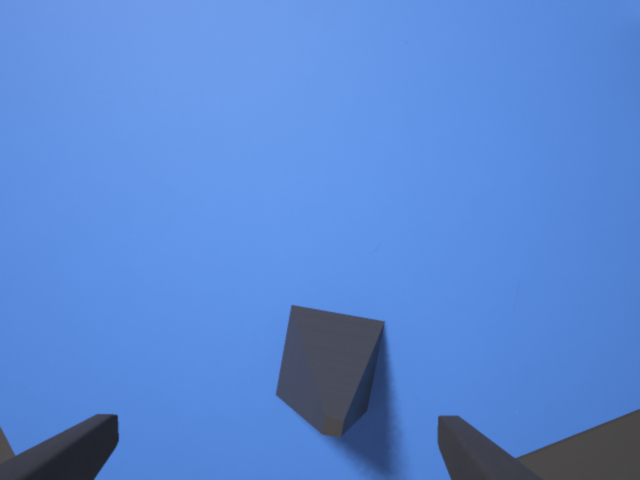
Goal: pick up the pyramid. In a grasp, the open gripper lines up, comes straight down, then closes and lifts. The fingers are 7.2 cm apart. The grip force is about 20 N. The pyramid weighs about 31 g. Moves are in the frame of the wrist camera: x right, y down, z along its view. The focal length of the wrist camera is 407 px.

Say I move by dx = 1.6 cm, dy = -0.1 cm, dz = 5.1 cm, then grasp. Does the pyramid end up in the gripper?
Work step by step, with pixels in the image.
Open fingertips: (234, 359) and (440, 359)
Their height above the table: 3.3 cm
Way in: clear.
The fingers overlap it by 0.8 cm from their tips.
They only catch its edge, so the first finger pushes it aside.
Answer: No

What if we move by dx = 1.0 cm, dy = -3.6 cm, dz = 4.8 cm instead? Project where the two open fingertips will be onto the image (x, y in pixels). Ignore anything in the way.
(216, 260) and (425, 260)

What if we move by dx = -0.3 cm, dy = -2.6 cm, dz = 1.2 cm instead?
(128, 303) and (412, 304)

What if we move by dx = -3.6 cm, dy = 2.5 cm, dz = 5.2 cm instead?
(90, 429) and (294, 430)

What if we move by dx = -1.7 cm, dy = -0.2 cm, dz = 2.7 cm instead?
(106, 378) and (351, 379)
